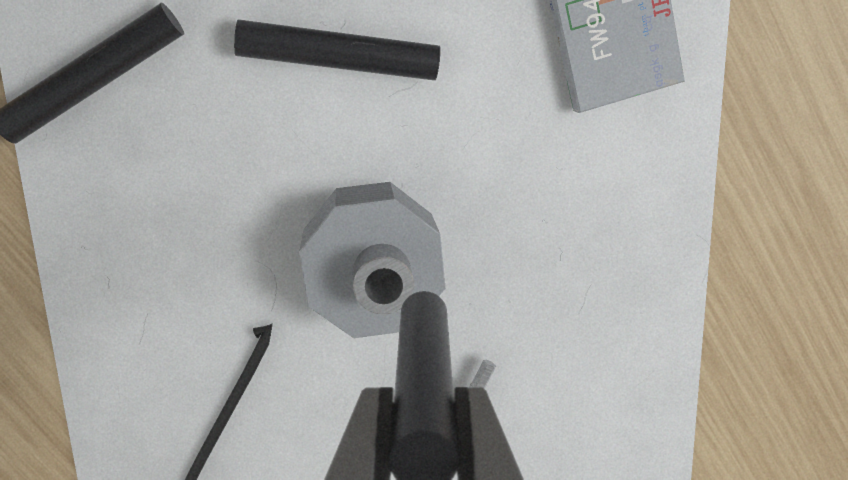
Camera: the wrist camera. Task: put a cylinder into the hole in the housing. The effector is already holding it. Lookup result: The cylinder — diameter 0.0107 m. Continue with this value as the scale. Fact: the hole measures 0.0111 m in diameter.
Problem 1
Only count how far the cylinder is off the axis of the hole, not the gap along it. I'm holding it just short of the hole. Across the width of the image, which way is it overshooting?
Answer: To the right.

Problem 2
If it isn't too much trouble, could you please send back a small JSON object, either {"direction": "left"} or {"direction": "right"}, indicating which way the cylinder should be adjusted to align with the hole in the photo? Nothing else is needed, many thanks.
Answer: {"direction": "left"}

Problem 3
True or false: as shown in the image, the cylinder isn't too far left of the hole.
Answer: True

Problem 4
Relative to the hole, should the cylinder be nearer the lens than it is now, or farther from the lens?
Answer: Farther

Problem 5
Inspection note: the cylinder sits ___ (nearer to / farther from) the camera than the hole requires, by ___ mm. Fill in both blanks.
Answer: Nearer to, 7.9 mm

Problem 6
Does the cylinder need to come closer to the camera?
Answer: No.

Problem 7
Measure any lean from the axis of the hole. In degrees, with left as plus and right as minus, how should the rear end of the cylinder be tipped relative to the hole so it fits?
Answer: -6°
